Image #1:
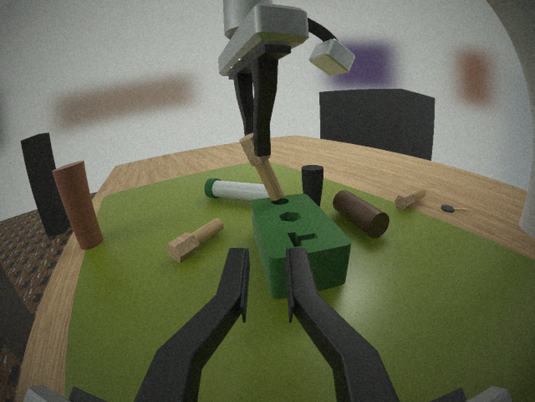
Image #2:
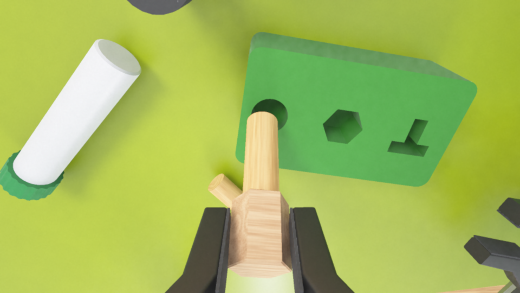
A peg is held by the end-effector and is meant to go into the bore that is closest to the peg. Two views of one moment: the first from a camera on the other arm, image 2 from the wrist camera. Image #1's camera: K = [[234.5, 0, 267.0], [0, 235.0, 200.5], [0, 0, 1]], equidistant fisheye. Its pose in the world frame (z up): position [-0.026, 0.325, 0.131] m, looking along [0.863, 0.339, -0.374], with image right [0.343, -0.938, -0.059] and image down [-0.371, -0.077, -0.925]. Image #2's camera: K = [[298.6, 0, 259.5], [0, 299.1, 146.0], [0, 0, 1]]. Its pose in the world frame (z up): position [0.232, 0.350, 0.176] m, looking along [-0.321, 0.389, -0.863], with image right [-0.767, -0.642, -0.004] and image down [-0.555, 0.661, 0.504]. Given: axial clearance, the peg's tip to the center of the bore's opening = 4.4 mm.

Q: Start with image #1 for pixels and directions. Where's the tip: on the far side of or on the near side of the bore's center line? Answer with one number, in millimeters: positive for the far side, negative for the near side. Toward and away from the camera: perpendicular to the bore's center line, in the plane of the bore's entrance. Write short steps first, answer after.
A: Image #1: tip at [277, 196], bore at [280, 201]
Image #2: tip at [262, 122], bore at [269, 116]
Let g be the gap along the axis, d the offset away from image #1's camera, and s the offset to the right in image #1
s ≈ -2.7 mm
In image #1 it looks 5.2 mm out along the axis: 0.93 g + 0.38 d = 5.2
In image #2 it looks -3.7 mm across the axis (right is positive): -0.9 d + 0.43 s = -3.7
Solving: g = 4.4 mm, d = 2.8 mm
Answer: 2.8

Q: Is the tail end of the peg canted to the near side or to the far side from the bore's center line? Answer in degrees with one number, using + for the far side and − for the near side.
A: -7

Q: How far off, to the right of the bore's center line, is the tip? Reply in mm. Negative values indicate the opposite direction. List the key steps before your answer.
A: Tip at [277, 196], bore at [280, 201]
Gap along the axis ≈ 4.4 mm
Pushed straight in, it lands at [277, 200]
Its miss has a component of 2.5 px left
Scale that way ≈ 0.96 px/mm
Offset = 2.5 / 0.96 = 2.6 mm
Answer: -2.6

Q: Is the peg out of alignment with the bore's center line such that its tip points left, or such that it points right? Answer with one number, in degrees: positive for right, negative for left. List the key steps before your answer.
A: Tip at [277, 196]
50 mm back along its center line: [257, 154]
If it were straight, that would be at [275, 148]
The difference has a component of 17.7 px left
At about 1.03 px/mm, that's 17.7 / 1.03 = 17.2 mm
Its tail end leans asin(17.2 / 50) = 20° that way, so its tip points right
Answer: 20
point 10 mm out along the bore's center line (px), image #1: [279, 192]
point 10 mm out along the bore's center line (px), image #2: [269, 125]
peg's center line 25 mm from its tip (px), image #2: [261, 164]
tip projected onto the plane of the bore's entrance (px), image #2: [262, 118]

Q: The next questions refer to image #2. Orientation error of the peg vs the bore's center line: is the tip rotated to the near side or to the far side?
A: near side

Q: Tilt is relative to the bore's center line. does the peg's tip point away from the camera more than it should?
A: no

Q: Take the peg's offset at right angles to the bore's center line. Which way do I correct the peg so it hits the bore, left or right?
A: right

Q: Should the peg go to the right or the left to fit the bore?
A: It should go to the right.
